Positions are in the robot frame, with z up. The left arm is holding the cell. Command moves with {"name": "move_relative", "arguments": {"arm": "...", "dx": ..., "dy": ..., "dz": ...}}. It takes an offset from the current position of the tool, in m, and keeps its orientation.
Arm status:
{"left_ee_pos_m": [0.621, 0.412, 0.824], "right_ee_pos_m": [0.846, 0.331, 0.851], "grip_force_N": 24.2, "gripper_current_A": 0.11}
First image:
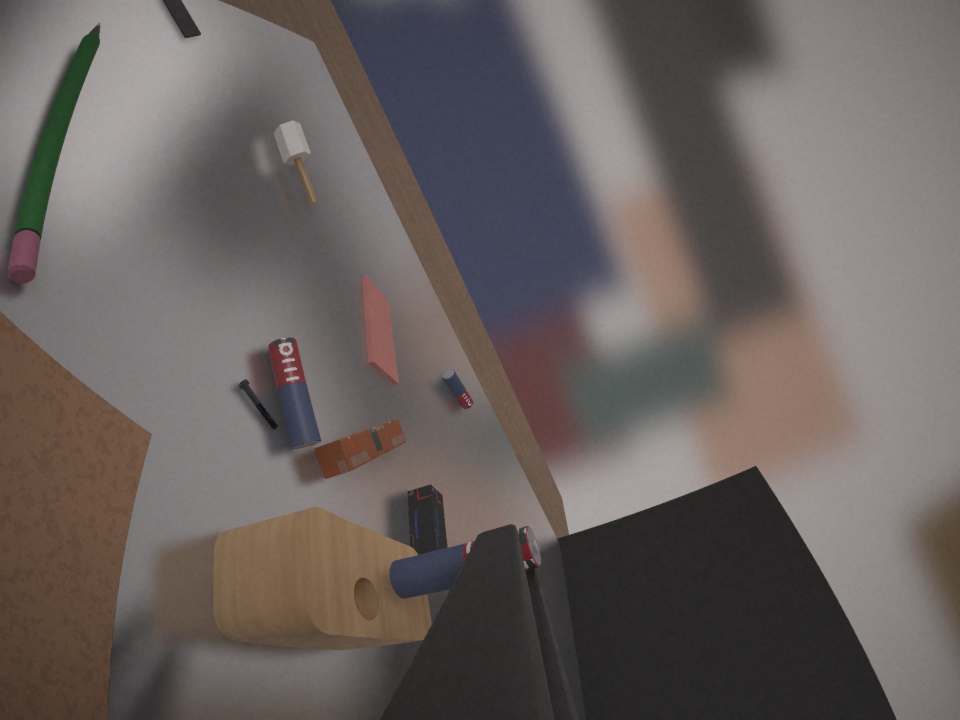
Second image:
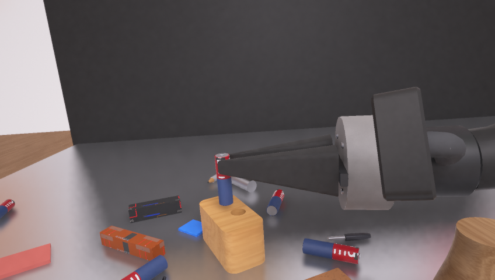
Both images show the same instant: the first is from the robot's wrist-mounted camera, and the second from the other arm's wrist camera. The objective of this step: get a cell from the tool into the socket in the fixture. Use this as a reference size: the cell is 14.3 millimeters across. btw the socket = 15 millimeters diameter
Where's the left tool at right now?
[0.621, 0.412, 0.824]
